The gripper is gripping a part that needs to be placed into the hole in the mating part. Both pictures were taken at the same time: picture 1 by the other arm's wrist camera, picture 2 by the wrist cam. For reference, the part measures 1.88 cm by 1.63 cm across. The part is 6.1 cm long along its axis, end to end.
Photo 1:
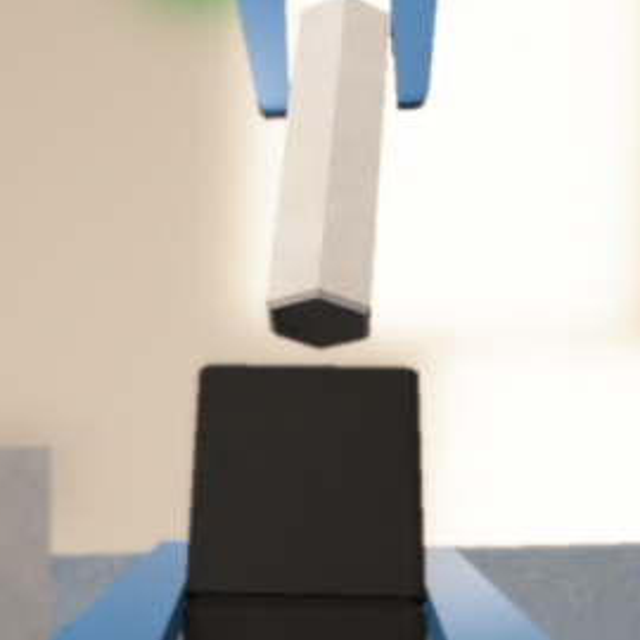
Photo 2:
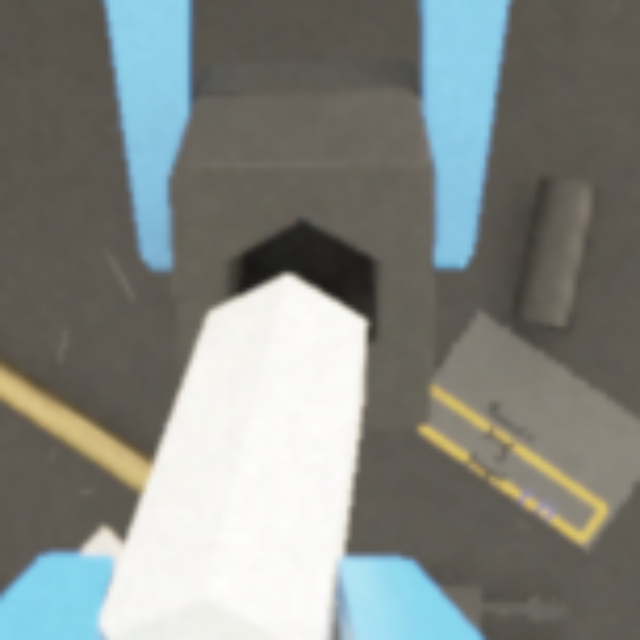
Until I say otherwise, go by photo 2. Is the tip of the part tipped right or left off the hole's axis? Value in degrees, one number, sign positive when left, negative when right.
-4
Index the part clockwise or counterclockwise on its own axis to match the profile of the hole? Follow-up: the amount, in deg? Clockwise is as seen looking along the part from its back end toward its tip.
counterclockwise, 2 degrees
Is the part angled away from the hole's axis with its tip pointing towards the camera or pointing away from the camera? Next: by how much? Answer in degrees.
towards, 1 degree
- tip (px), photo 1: (318, 324)
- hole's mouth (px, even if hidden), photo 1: (308, 411)
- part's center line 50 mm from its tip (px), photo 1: (341, 75)
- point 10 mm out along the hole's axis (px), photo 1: (309, 351)
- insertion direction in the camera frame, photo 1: [-0.02, 0.94, -0.35]
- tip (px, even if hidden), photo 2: (286, 355)
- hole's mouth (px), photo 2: (302, 302)
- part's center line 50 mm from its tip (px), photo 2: (226, 612)
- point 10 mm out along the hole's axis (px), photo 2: (301, 335)
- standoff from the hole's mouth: 15 mm
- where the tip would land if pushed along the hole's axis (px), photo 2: (290, 304)
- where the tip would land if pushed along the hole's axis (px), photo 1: (317, 412)
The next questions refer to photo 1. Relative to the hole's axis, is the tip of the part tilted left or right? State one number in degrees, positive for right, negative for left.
-4
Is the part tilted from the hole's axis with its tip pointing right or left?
left
